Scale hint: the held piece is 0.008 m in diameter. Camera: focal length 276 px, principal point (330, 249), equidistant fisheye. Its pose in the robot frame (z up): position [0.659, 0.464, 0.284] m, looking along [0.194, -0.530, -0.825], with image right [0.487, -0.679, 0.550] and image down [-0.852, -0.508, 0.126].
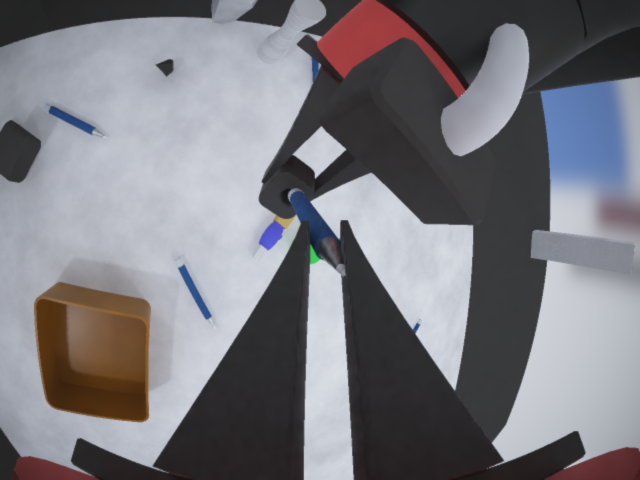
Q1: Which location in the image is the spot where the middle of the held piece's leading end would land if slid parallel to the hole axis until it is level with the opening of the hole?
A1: (295, 193)
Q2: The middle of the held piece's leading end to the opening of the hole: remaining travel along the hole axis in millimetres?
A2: 1.9 mm
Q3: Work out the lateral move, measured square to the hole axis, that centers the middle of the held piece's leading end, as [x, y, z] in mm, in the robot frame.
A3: [-3.0, 0.4, -3.3]
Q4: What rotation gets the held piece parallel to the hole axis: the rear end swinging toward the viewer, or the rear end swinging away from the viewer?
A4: Away
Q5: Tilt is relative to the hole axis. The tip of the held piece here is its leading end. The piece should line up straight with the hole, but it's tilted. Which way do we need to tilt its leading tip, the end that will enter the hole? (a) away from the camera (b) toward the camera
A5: b
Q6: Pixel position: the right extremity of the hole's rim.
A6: (299, 199)
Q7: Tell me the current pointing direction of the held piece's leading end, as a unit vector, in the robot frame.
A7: [0.39, -0.10, -0.92]
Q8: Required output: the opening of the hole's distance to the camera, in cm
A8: 14.9 cm
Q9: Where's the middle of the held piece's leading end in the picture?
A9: (295, 195)
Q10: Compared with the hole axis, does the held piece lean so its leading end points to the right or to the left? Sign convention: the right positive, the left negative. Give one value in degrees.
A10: -9
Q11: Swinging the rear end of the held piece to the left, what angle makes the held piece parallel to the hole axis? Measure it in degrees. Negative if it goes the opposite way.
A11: 9
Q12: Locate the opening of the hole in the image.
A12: (289, 197)
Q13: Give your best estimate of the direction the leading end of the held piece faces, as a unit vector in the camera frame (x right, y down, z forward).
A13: [-0.25, -0.40, 0.88]
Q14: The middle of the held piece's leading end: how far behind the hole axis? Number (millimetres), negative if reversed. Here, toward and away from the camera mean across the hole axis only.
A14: -3.4
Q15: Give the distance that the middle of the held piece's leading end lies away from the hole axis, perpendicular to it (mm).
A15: 4.5
